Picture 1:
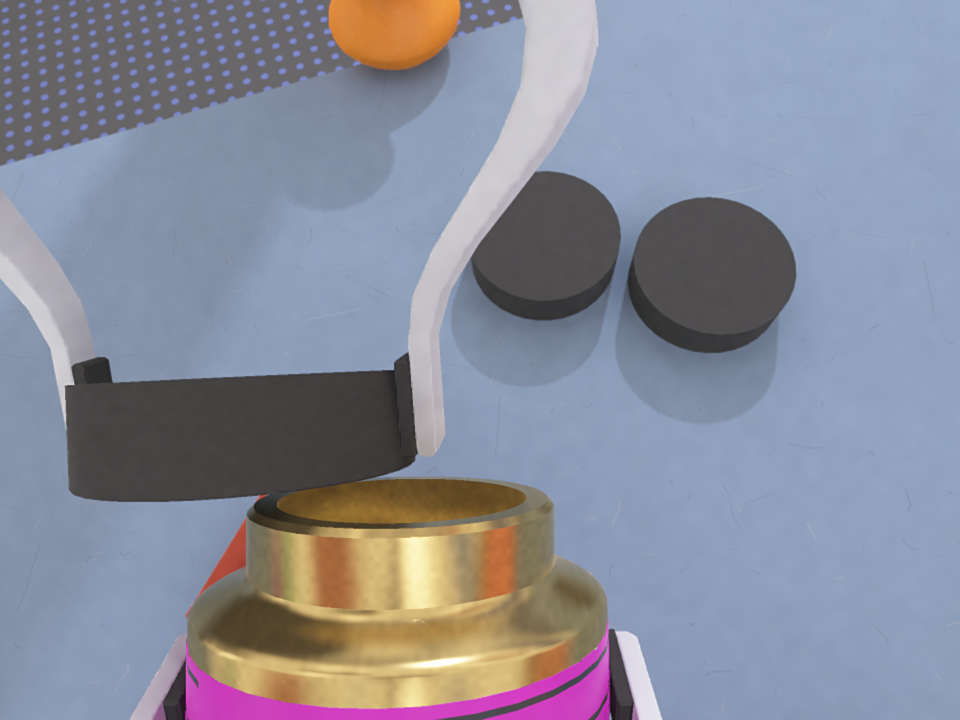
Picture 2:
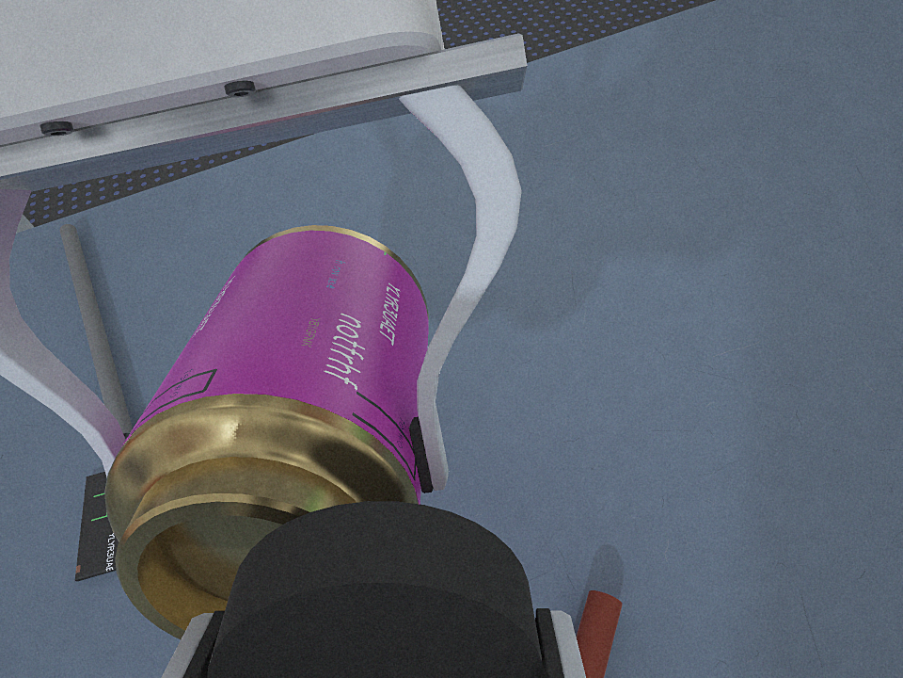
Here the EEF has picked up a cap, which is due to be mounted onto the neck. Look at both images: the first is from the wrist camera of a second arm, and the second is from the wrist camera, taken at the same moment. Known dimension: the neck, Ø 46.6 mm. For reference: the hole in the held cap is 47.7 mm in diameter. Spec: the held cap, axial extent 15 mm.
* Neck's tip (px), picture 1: (404, 497)
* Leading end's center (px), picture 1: (255, 470)
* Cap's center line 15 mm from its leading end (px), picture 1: (252, 378)
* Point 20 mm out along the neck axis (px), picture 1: (403, 369)
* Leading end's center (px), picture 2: (383, 605)
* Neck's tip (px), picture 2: (245, 587)
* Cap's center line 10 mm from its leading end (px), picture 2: (380, 659)
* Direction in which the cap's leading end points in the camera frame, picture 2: [-0.04, -0.52, 0.85]
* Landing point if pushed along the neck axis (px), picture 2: (385, 587)
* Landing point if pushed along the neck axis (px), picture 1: (255, 492)

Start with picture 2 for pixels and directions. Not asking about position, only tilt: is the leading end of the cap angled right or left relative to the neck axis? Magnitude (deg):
Left, 2°

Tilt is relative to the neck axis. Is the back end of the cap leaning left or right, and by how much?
Right, 2°

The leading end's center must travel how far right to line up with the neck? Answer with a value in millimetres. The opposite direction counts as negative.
-25

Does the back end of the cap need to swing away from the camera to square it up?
Yes

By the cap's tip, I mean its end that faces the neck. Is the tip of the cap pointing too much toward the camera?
No

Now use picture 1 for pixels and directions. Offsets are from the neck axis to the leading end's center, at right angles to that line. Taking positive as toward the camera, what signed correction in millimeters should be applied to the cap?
+10 mm
